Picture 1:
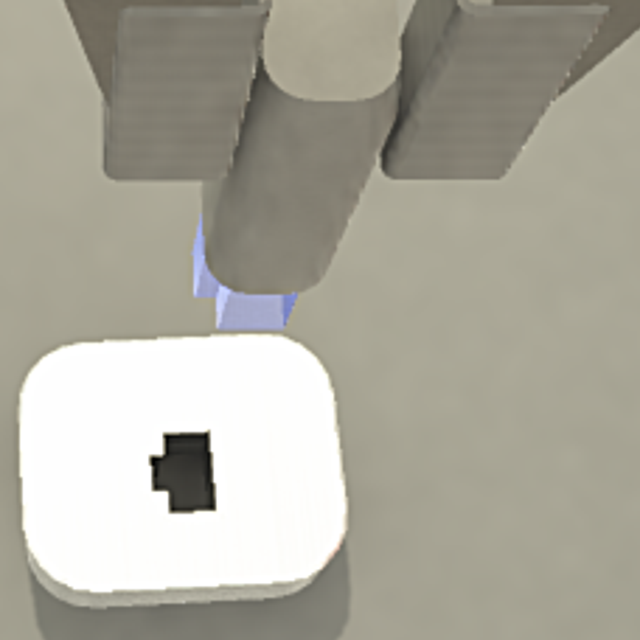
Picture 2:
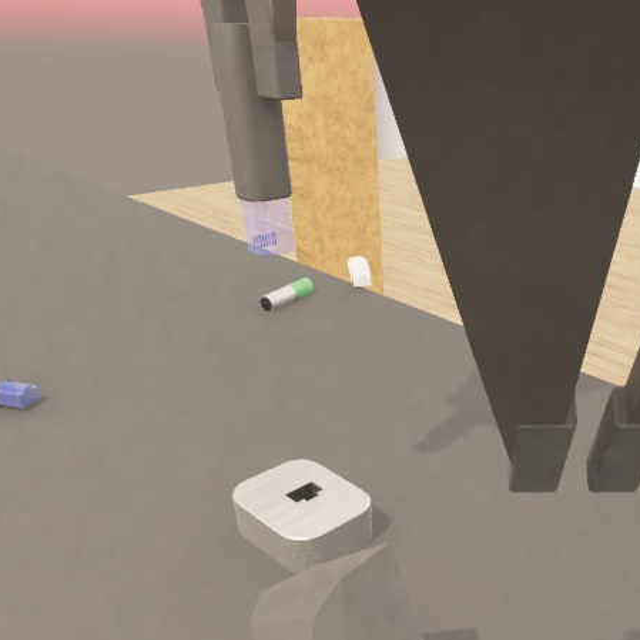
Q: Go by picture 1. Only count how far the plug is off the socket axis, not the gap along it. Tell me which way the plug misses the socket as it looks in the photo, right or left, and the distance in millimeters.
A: Left, 1 millimeter
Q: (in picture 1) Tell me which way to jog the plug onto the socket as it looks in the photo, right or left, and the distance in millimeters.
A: Right, 1 millimeter
